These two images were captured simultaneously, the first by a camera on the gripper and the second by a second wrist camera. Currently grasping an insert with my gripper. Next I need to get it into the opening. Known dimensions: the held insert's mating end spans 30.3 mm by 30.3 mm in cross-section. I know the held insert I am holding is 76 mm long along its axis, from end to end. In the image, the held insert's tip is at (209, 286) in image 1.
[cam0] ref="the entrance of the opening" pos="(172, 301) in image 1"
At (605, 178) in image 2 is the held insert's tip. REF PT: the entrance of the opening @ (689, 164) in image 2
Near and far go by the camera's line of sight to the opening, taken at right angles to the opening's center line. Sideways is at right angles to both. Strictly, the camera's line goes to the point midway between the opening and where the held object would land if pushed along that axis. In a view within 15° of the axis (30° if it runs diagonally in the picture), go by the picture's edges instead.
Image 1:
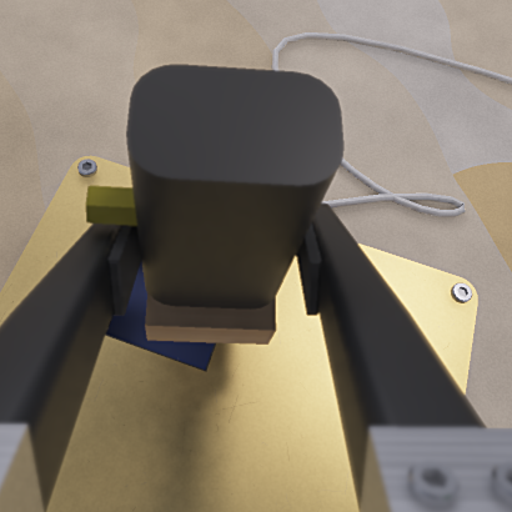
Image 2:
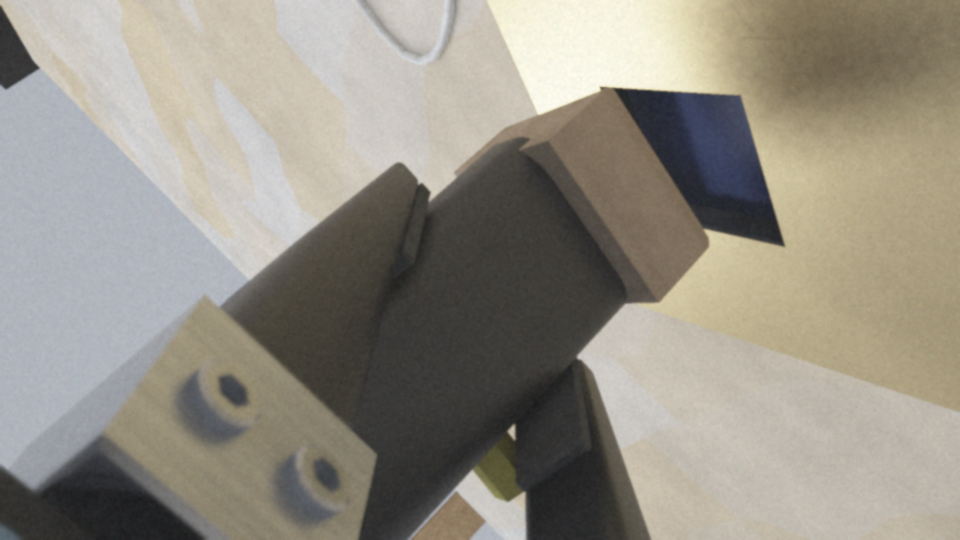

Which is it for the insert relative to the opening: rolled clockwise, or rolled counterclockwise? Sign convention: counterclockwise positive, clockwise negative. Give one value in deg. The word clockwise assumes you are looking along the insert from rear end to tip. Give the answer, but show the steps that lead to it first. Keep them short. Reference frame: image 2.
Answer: Across its tip, its midline runs from (559, 108) to (650, 244)
Matched to the opening, that would run from (576, 105) to (632, 243)
So it's rolled about 18° counterclockwise
=> 18
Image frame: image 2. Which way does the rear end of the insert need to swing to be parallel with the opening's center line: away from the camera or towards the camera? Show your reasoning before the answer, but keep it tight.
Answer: If it were straight, the insert would be seen about 59° from end-on
It's seen about 57° from end-on
Its rear end leans 59 - 57 = 2° towards the camera, so its tip points away from the camera
=> Away
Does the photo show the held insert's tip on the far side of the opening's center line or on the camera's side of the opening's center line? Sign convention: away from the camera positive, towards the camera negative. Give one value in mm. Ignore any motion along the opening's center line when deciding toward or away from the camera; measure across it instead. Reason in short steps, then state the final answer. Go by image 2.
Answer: Image 2: tip at (605, 178), opening at (689, 164)
Image 1: tip at (209, 286), opening at (172, 301)
Let g be the gap along the axis, d the offset away from image 2's camera, and s the offset downward in image 2
s ≈ -8.5 mm
In image 2 it looks 11.1 mm out along the axis: 0.81 g + 0.58 d + 0.02 s = 11.1
In image 1 it looks 3.6 mm out along the axis: 0.34 g + 0.9 d - 0.27 s = 3.6
Solving: g = 17.6 mm, d = -5.2 mm
=> -5.2
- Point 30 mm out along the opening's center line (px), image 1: (172, 259)
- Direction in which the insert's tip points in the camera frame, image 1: [-0.08, 0.44, 0.90]
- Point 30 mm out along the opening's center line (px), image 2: (583, 269)
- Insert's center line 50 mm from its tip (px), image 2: (397, 380)
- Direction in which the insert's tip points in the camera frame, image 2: [0.67, -0.64, 0.39]
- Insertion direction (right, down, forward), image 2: [0.68, -0.64, 0.35]
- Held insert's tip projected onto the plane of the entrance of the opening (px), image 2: (668, 118)
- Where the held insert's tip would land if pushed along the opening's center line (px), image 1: (206, 309)
